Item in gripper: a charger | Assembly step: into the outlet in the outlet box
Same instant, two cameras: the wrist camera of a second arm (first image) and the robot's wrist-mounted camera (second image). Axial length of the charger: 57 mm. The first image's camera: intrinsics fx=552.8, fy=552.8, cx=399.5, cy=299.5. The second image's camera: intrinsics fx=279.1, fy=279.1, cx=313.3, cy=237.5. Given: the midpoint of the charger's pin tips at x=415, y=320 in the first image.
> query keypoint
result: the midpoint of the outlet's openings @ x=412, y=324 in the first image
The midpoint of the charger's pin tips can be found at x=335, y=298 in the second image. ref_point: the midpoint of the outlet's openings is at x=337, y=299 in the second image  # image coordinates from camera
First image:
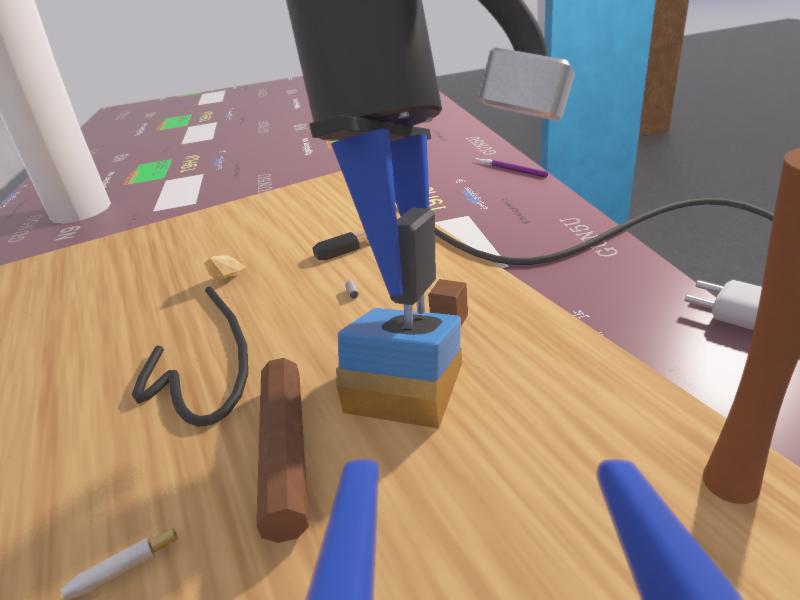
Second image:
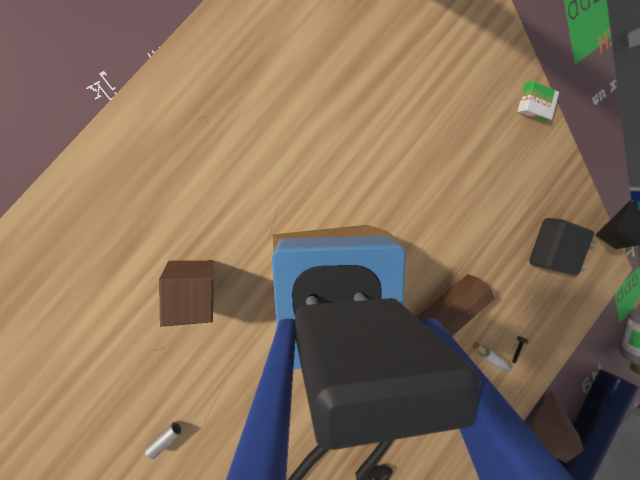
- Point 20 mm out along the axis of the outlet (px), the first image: x=412, y=287
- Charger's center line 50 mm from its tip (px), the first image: x=411, y=229
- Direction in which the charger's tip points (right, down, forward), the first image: [0.04, 0.91, 0.41]
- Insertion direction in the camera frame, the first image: [0.00, 0.97, 0.25]
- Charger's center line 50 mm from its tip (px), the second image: x=391, y=392
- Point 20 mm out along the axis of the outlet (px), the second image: x=342, y=325
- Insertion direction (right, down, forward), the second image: [0.00, -0.22, 0.98]
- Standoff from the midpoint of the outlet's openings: 0.0021 m
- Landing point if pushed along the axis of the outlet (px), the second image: x=334, y=296
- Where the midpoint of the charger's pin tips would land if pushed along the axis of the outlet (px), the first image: x=415, y=323
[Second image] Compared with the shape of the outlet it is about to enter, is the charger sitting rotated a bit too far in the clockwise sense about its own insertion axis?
Yes
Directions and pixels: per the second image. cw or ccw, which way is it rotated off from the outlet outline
cw
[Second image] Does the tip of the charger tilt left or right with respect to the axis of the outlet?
Left
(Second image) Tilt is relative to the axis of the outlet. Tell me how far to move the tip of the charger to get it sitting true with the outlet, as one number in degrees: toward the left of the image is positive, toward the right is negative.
-10°
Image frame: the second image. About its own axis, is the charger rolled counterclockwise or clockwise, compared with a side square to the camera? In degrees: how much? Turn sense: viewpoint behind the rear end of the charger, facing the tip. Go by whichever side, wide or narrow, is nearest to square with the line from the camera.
Clockwise, 30 degrees
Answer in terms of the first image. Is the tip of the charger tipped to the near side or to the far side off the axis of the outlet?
Far side
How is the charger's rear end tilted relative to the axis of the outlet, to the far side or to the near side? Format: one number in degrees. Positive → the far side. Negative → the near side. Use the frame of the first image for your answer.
-10
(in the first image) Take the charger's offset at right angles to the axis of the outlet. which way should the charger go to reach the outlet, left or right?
left
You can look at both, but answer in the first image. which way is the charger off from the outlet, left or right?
right
